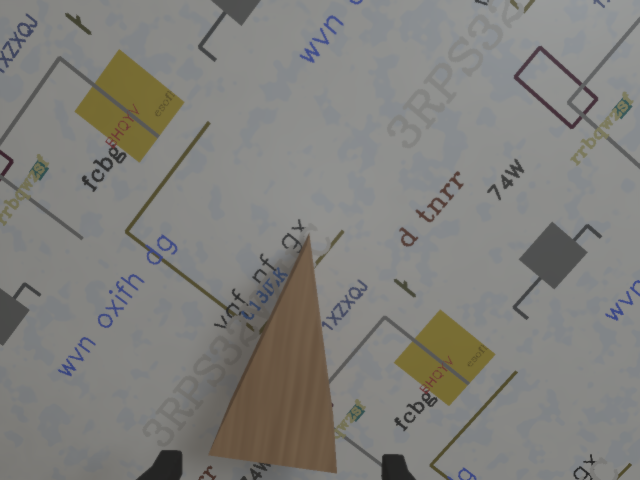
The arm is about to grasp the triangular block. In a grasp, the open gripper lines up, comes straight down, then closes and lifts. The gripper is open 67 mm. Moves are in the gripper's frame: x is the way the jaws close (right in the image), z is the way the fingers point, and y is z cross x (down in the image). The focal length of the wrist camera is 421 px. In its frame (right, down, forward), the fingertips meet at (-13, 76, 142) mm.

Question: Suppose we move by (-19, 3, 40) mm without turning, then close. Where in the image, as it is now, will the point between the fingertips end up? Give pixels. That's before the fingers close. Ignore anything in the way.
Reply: (245, 407)

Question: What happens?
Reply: A finger hits the triangular block on the way in.

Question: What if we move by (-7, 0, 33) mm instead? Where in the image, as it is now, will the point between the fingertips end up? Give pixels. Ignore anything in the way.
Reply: (272, 411)

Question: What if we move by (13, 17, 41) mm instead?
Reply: (319, 438)
